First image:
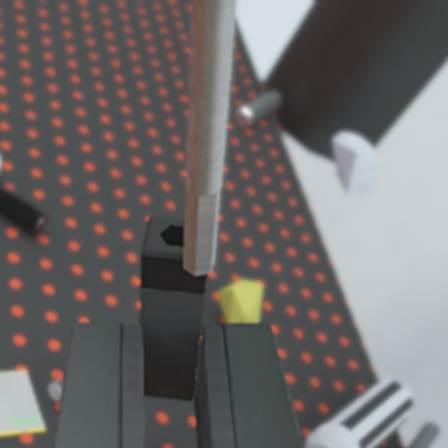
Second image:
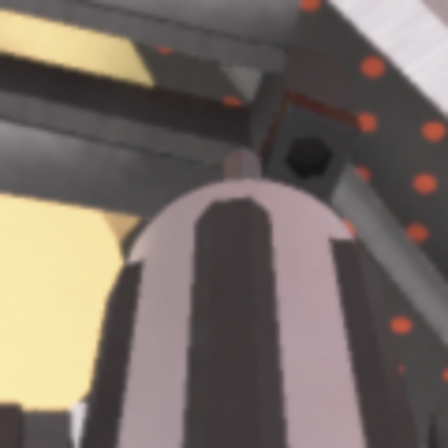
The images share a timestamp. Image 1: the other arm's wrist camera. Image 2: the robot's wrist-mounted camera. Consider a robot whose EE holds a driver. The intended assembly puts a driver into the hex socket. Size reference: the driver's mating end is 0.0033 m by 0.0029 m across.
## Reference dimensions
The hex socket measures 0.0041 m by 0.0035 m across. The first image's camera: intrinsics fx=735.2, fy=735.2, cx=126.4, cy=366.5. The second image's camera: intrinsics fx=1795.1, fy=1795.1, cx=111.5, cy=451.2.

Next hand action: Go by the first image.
Twist the driver 21° clockwise, as seen from its tail end. Move the driver 2.4 mm left and 4.9 mm to the far side. Then push it straight in.
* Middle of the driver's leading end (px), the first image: (198, 266)
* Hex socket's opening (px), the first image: (177, 235)
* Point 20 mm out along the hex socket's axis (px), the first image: (190, 52)
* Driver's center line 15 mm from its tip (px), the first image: (206, 136)
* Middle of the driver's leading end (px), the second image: (241, 166)
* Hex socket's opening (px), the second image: (308, 157)
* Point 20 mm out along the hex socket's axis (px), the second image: (323, 238)
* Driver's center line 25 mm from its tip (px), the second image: (244, 259)
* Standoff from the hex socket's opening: 0.2 mm
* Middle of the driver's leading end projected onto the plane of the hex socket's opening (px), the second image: (241, 165)
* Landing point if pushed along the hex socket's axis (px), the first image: (198, 267)

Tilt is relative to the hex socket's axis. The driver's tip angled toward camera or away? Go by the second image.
away

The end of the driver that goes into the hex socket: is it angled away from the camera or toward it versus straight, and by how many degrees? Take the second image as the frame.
Away from the camera, 2°
